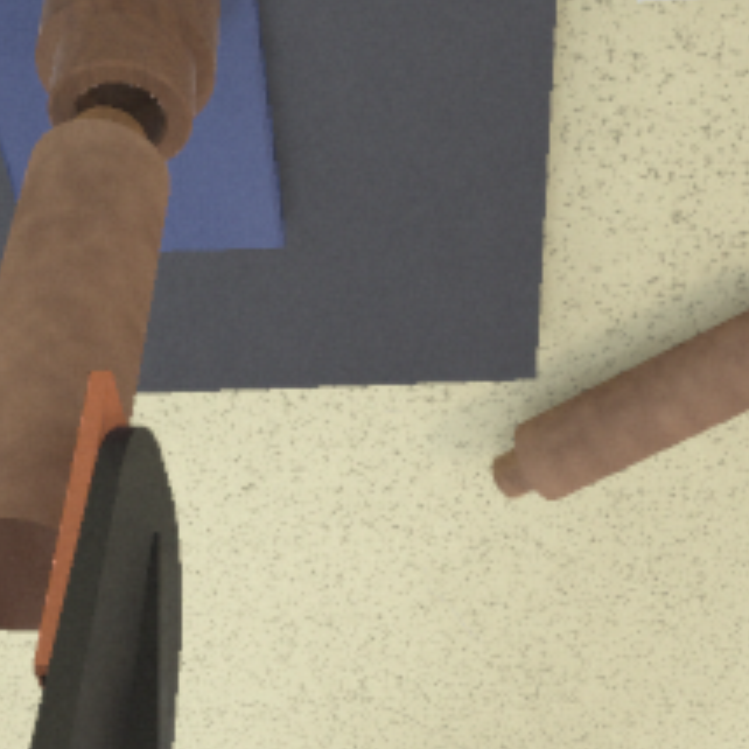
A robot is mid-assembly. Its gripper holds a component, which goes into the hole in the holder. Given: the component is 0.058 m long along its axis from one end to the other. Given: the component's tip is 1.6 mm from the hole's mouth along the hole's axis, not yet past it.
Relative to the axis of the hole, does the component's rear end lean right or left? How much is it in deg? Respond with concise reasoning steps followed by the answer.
Tip at (108, 137)
50 mm back along its center line: (30, 497)
If it were straight, that would be at (59, 544)
The difference has a component of 33.4 px left
At about 12.57 px/mm, that's 33.4 / 12.57 = 2.7 mm
Its rear end leans asin(2.7 / 50) = 3° that way, so its tip points right
Answer: left, 3°
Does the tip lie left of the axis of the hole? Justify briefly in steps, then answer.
Tip at (108, 137), hole at (120, 119)
Gap along the axis ≈ 1.6 mm
Pushed straight in, it lands at (109, 127)
Its miss has a component of 9.5 px left
Scale that way ≈ 10.1 px/mm
Offset = 9.5 / 10.1 = 0.9 mm
Answer: yes
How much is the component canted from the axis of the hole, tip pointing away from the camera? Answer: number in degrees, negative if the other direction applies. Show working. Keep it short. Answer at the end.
If it were straight, the component would be seen about 42° from end-on
It's seen about 36° from end-on
Its rear end leans 42 - 36 = 6° closer to the camera, so its tip points farther from the camera
Answer: +6
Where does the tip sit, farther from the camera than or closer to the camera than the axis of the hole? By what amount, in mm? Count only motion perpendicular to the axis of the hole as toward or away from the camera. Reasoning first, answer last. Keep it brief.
Tip at (108, 137), hole at (120, 119)
Gap along the axis ≈ 1.6 mm
Pushed straight in, it lands at (109, 127)
Its miss has a component of 9.2 px farther from the camera
Scale that way ≈ 7.43 px/mm
Offset = 9.2 / 7.43 = 1.2 mm
Answer: farther, 1.2 mm
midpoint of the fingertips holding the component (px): (39, 479)
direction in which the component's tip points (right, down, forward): [-0.03, -0.73, 0.69]
